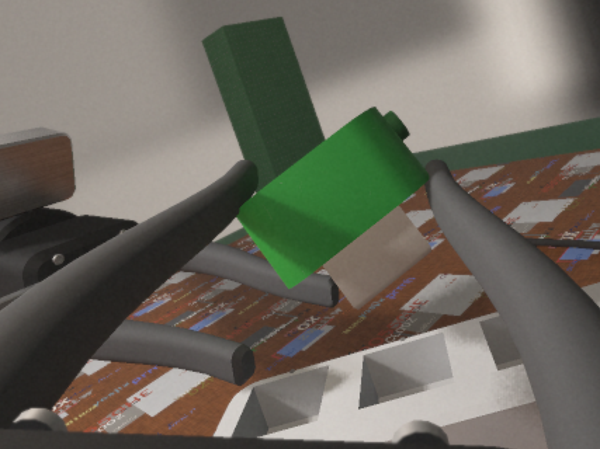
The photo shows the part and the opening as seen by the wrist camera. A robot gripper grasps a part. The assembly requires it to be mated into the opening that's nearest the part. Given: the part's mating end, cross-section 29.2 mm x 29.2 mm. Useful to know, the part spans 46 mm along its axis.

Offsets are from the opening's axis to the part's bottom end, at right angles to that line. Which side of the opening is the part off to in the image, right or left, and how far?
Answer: Right, 6.6 mm
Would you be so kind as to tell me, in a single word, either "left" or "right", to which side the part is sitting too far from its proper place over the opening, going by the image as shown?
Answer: right
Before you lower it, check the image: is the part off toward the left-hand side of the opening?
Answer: No
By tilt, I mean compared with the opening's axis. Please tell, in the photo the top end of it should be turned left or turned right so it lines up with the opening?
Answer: right
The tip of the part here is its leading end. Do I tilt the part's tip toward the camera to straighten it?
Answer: No.
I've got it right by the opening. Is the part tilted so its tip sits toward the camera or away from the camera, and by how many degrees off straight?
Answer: Tip toward the camera, 10°
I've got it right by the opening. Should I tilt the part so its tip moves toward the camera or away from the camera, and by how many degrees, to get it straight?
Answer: Tip away from the camera, 10°
